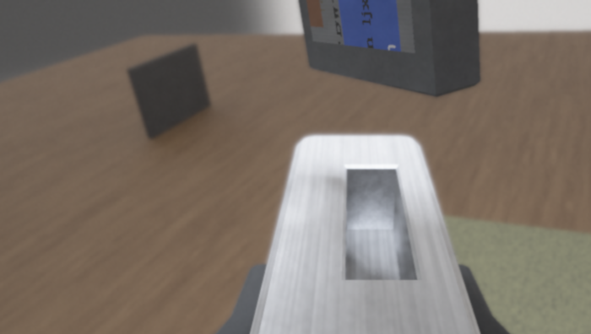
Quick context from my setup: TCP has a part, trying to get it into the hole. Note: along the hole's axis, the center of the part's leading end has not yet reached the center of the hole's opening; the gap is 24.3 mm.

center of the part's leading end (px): [380, 76]
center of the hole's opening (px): [375, 211]
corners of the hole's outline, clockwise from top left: [346, 166], [396, 166], [417, 278], [345, 278]
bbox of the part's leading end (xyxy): [313, 62, 474, 97]
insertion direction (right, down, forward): [0.00, 0.88, 0.47]
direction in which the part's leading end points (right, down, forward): [0.14, 0.90, 0.42]
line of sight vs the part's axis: 78°
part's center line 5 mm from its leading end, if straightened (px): [381, 41]
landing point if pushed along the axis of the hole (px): [376, 219]

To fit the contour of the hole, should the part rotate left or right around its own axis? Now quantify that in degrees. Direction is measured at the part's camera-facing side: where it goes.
left, 30°

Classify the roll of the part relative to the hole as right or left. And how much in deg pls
right, 30°

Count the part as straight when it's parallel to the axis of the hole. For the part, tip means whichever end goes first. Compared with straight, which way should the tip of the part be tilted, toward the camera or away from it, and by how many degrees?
Away from the camera, 3°

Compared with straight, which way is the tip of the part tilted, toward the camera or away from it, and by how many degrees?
Toward the camera, 3°

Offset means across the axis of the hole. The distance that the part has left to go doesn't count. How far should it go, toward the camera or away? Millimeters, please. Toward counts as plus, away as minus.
-2.8 mm

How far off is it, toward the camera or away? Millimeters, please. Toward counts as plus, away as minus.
+2.8 mm

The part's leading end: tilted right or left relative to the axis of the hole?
right

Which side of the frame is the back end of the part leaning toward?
Left
